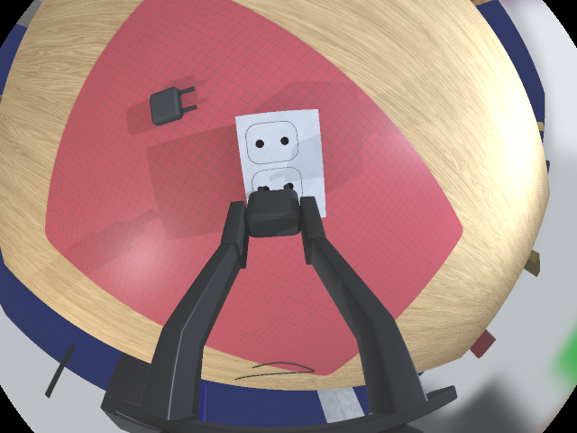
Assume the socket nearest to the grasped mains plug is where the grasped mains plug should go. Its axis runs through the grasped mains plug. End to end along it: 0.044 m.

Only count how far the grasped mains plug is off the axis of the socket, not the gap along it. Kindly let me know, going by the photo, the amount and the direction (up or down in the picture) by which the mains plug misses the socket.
Up, 2.6 mm
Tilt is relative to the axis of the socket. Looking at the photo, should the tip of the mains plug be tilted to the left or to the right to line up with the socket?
To the left.
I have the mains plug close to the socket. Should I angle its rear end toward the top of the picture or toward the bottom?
Top
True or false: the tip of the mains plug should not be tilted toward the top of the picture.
True
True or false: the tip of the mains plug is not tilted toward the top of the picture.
False
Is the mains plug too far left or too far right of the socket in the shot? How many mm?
Left, 4.1 mm
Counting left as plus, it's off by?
4.1 mm
